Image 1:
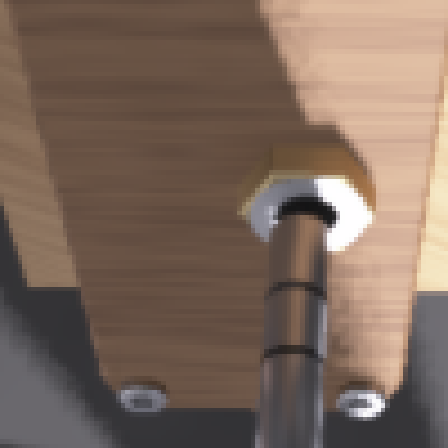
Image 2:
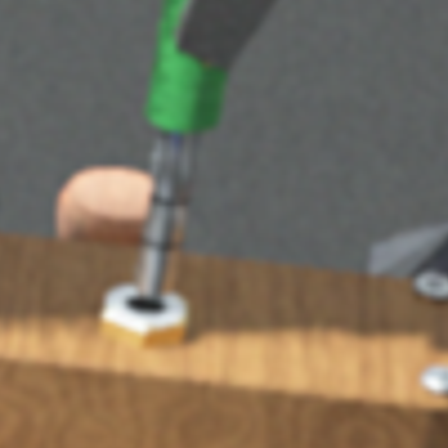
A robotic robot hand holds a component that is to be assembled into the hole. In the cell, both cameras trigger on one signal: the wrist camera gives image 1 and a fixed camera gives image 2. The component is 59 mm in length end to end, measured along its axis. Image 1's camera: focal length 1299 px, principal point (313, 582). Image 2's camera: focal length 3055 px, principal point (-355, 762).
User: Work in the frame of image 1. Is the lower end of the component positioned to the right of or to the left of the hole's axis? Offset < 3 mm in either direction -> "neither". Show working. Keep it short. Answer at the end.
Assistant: Leading end at (300, 227), hole at (307, 216)
Gap along the axis ≈ 2.1 mm
Pushed straight in, it lands at (300, 211)
Its miss has a component of 7.0 px to the left
Scale that way ≈ 9.44 px/mm
Offset = 7.0 / 9.44 = 0.7 mm
Answer: neither

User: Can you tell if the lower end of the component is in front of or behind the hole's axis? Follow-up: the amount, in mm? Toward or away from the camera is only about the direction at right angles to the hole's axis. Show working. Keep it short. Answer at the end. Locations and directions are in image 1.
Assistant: Image 1: leading end at (300, 227), hole at (307, 216)
Image 2: leading end at (153, 292), hole at (145, 305)
Let g be the gap along the axis, d the offset away from image 1's camera, and s the offset to the right in image 1
s ≈ -0.7 mm
In image 1 it looks 1.1 mm out along the axis: 0.79 g + 0.62 d = 1.1
In image 2 it looks 0.8 mm across the axis (right is positive): -1.0 d + 0.06 s = 0.8
Solving: g = 2.1 mm, d = -0.8 mm
Answer: 0.8 mm in front
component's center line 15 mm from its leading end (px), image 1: (293, 349)
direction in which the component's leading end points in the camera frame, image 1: [0.04, -0.92, 0.38]
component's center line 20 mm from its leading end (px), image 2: (172, 176)
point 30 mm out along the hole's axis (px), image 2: (174, 133)
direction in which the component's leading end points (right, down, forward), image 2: [-0.05, 0.81, 0.59]
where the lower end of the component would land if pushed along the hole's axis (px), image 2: (151, 304)
